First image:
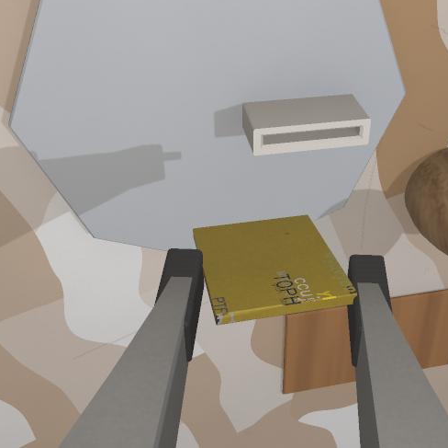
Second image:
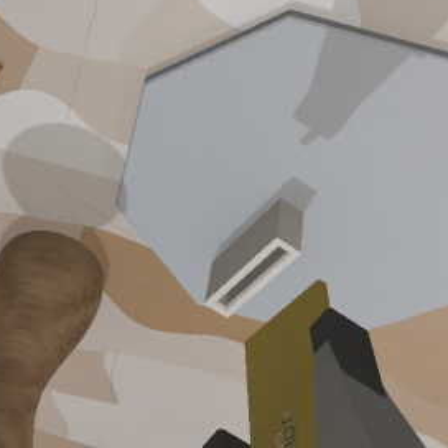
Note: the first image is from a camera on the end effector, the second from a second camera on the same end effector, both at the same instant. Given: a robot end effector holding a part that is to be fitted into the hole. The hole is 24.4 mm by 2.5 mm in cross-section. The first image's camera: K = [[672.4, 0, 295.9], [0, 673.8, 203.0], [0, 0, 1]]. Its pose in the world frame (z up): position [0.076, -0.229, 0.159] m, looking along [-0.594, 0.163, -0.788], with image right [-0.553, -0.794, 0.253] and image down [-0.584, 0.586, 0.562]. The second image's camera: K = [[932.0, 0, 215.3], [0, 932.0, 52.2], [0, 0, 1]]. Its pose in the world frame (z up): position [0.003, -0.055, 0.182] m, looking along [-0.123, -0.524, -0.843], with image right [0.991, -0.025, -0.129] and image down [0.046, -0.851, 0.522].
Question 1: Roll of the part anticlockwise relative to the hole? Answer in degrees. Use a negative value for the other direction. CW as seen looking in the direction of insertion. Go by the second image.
0
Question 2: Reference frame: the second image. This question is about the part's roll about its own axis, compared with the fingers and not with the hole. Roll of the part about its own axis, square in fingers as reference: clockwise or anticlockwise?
Anticlockwise
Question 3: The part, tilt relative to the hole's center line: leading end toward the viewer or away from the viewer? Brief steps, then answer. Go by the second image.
Leading end at [284, 312]
20 mm back along its center line: [293, 403]
If it were straight, that would be at [276, 395]
The difference has a component of 6.9 px away from the viewer
At about 3.58 px/mm, that's 6.9 / 3.58 = 1.9 mm
Its rear end leans asin(1.9 / 20) = 5° that way, so its leading end points toward the viewer
Final answer: Toward
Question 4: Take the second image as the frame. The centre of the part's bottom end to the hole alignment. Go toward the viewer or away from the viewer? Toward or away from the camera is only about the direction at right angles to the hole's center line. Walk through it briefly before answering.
The second image: leading end at [284, 312], hole at [251, 279]
The first image: leading end at [251, 225], hole at [312, 137]
Let g be the gap along the axis, d the offset away from the second image's camera, and s the offset to the right in the second image
s ≈ 7.9 mm
In the second image it looks 5.4 mm out along the axis: 0.71 g + 0.7 d - 0.02 s = 5.4
In the first image it looks -19.9 mm across the axis (right is positive): 1.0 d - 0.08 s = -19.9
Solving: g = 26.8 mm, d = -19.3 mm
Final answer: Away
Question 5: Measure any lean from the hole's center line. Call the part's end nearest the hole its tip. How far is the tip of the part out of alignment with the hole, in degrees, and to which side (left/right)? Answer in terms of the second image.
9 degrees, left
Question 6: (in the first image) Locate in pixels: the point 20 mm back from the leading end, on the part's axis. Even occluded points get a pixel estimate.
[272, 273]
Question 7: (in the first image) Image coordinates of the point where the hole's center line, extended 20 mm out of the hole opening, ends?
[337, 181]
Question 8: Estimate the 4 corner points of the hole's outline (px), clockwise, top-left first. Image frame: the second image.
[217, 303], [278, 248], [287, 253], [225, 308]
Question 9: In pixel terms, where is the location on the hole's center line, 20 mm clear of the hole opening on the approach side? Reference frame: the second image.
[242, 345]
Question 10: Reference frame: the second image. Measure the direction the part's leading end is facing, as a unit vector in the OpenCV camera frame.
[-0.03, -0.61, 0.79]
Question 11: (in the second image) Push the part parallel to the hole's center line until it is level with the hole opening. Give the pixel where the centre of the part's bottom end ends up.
[292, 221]
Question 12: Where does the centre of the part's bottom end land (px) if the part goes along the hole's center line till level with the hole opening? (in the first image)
[228, 159]
